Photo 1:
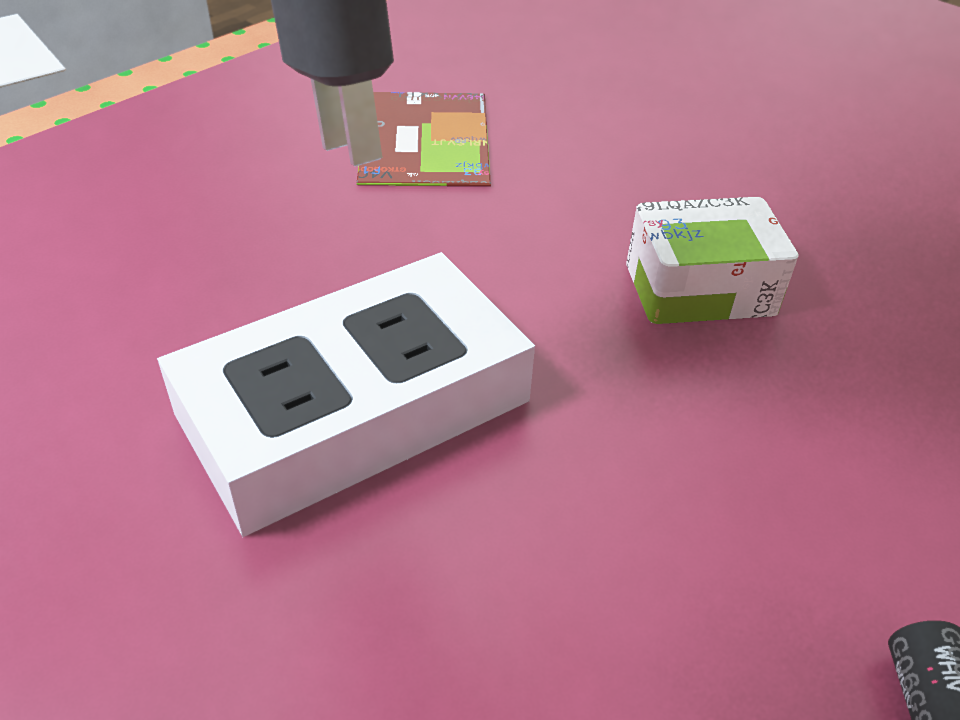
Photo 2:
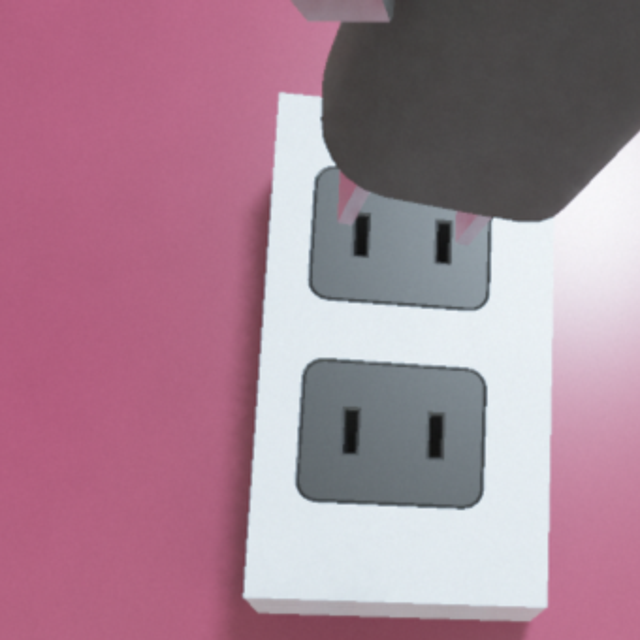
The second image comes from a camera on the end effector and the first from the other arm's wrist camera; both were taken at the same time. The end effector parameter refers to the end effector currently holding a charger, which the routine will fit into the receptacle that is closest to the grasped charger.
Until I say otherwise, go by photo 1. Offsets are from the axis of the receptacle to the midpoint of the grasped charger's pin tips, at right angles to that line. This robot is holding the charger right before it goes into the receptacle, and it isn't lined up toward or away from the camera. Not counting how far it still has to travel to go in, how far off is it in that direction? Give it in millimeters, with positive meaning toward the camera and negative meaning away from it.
+4.4 mm

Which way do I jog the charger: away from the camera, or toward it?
away

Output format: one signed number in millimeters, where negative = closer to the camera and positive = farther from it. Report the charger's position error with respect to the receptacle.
-4.4

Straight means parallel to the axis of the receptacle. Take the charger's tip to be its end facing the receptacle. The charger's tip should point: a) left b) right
a

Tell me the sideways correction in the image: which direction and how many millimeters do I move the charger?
Right, 9.1 mm

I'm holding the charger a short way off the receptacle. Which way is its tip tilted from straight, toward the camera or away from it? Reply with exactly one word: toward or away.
toward

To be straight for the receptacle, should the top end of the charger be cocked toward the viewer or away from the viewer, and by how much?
Toward the viewer, 13°
